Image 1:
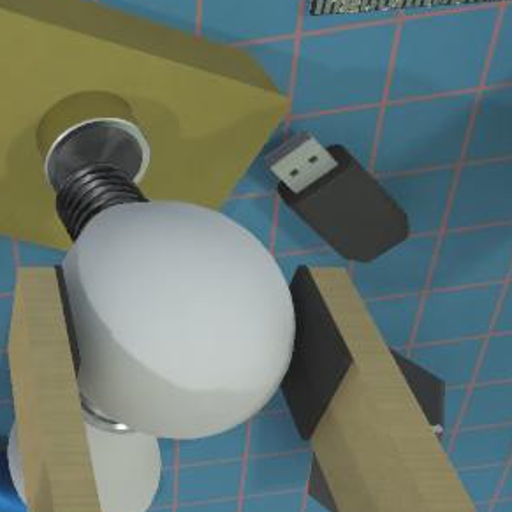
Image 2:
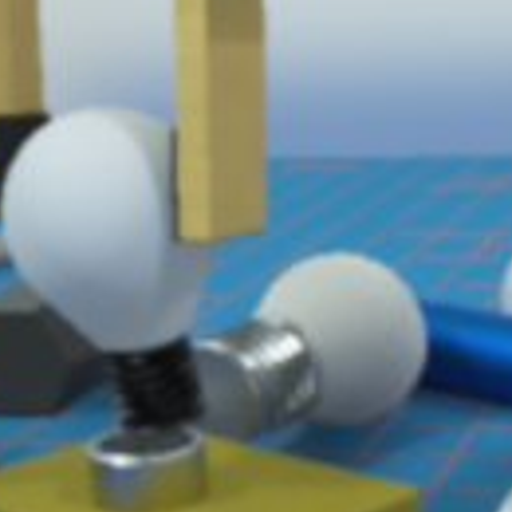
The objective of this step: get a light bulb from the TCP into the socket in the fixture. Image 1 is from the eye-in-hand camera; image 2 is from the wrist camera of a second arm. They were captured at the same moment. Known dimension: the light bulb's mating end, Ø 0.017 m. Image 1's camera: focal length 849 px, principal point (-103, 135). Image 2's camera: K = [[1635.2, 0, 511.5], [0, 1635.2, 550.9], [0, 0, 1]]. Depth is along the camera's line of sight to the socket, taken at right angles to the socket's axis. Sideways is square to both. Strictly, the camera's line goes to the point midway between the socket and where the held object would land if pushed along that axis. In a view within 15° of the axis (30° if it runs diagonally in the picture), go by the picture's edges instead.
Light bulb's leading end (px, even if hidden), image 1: (93, 195)
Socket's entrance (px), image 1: (98, 163)
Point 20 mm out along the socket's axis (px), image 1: (124, 226)
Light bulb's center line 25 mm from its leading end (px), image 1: (137, 266)
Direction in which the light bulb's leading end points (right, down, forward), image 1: [-0.11, -0.45, 0.89]
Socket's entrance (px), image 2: (145, 441)
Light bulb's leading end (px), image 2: (164, 418)
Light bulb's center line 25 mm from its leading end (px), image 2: (132, 293)
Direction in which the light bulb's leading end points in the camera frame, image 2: [0.14, 0.88, 0.45]
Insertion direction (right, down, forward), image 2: [0.03, 0.93, 0.37]
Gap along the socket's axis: 3 mm
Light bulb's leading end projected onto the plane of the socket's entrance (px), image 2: (165, 432)
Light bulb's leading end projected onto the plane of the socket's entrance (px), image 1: (90, 187)

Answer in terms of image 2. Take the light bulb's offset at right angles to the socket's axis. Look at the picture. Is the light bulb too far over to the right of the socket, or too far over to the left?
right

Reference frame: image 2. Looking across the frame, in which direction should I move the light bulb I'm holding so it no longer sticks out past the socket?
To the left.

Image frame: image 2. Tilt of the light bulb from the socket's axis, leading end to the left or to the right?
Right

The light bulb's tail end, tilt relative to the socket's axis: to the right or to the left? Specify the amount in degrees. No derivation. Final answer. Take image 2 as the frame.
Left, 7°

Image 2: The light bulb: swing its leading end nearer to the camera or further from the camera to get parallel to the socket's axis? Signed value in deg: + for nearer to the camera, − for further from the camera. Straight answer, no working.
4

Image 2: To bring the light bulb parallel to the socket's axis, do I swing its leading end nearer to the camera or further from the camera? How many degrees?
Nearer, 4°

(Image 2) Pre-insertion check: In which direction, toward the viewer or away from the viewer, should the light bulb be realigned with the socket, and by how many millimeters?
Toward the viewer, 5 mm

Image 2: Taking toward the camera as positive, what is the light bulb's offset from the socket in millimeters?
-5 mm
